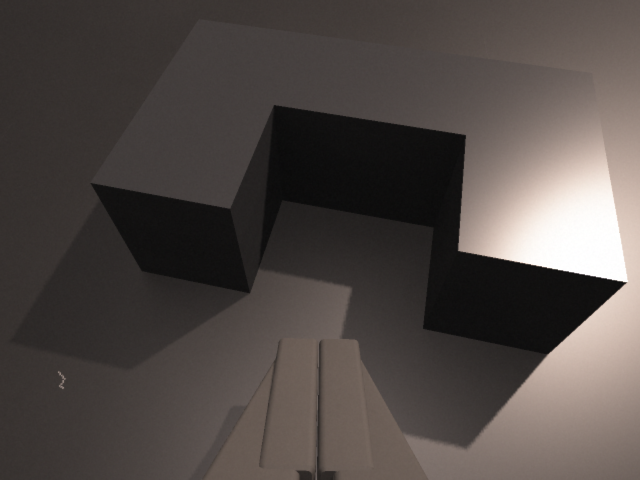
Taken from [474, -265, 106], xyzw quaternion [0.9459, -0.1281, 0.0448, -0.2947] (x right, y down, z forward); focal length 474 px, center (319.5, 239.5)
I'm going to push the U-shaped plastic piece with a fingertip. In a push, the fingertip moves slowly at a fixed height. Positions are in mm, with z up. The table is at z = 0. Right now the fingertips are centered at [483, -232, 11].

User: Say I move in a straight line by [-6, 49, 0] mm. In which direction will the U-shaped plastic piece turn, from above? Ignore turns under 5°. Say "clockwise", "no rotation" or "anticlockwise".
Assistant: clockwise

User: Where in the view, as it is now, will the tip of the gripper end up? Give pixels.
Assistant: [244, 193]

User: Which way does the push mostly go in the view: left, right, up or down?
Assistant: up

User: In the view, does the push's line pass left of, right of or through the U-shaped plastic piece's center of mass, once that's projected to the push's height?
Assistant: Left of it
